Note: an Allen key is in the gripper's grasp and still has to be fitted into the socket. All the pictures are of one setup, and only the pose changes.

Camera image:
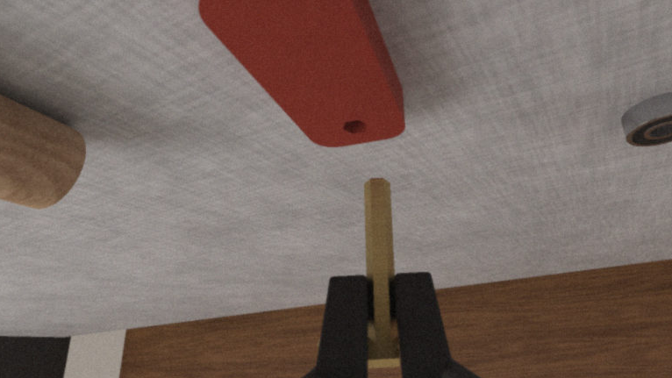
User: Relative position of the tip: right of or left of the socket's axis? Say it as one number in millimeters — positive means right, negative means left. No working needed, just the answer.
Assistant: 5.5
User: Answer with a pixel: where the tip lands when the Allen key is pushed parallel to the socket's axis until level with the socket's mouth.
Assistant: (374, 127)
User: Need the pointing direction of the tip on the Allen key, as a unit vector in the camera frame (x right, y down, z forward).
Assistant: [-0.05, -0.94, 0.34]

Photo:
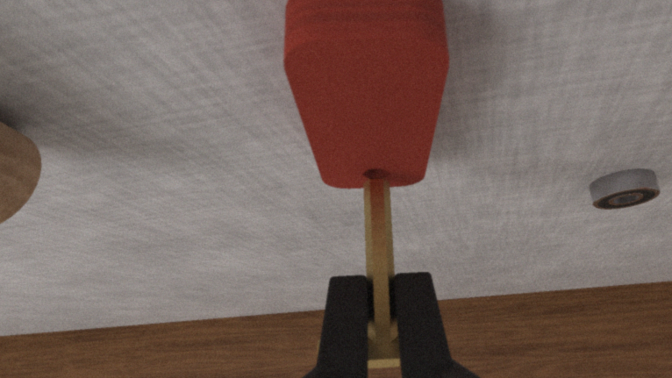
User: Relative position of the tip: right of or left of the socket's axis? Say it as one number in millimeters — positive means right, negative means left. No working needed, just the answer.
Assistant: 0.0
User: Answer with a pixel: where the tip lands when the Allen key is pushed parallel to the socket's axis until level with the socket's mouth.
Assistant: (376, 174)
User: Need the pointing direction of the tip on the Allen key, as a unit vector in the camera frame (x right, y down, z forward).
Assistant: [-0.06, -0.94, 0.33]

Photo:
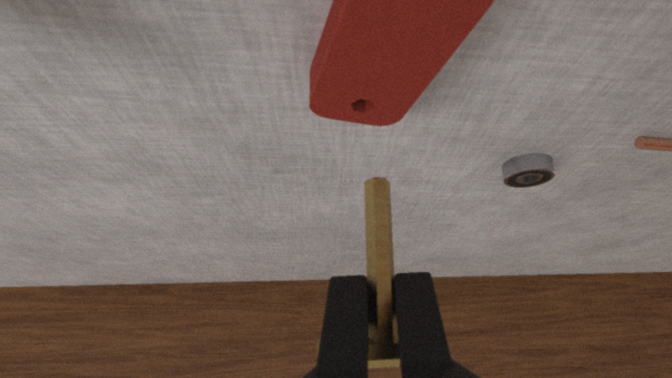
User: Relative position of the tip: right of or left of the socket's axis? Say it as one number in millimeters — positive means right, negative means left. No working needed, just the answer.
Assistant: 3.3
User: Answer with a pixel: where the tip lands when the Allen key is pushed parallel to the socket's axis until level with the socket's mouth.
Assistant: (374, 102)
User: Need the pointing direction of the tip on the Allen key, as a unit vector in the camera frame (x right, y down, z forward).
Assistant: [-0.05, -0.95, 0.31]
